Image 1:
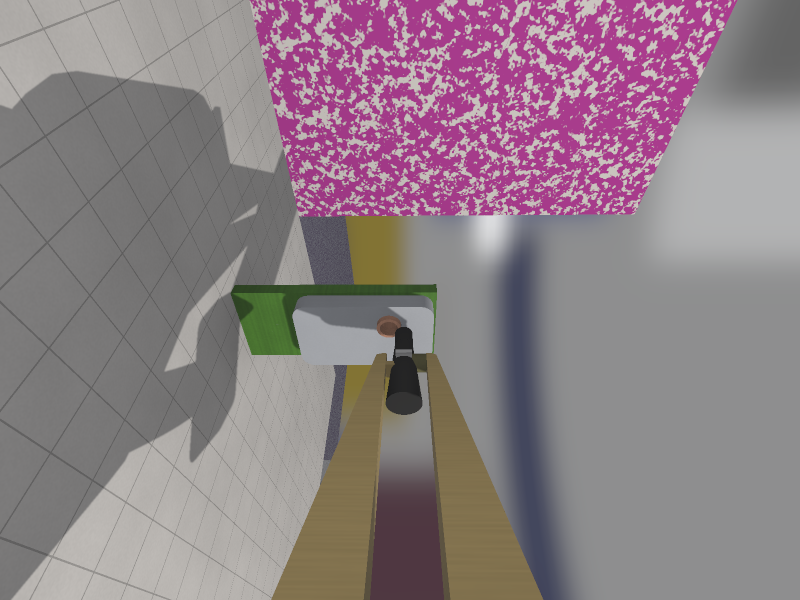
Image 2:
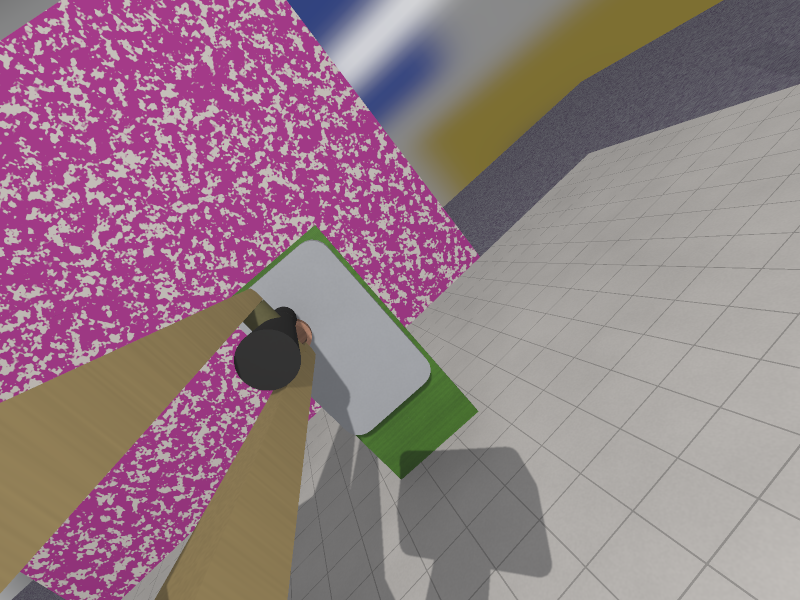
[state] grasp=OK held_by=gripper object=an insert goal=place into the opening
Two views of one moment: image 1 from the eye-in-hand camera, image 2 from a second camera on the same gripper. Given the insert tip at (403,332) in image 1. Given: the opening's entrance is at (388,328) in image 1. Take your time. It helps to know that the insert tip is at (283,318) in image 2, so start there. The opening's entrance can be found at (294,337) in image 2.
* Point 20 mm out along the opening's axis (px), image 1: (387,358)
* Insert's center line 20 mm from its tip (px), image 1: (403,363)
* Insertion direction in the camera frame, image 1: [0.01, -0.62, 0.78]
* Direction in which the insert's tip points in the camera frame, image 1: [0.00, -0.62, 0.78]
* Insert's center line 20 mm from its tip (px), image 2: (277,334)
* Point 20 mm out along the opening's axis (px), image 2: (290,356)
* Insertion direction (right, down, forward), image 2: [-0.20, -0.19, 0.96]
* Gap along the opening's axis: 1 mm
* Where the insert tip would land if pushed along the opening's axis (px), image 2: (283,318)
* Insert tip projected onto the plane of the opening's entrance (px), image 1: (403,332)
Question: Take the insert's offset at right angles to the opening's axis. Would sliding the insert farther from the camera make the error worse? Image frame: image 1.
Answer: Yes
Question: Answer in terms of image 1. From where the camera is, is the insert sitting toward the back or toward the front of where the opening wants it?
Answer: back
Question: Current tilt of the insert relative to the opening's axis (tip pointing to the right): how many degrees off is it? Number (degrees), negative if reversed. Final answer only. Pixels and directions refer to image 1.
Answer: -0.3
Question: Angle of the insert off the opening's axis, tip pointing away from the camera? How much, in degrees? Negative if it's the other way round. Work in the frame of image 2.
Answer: 0.2
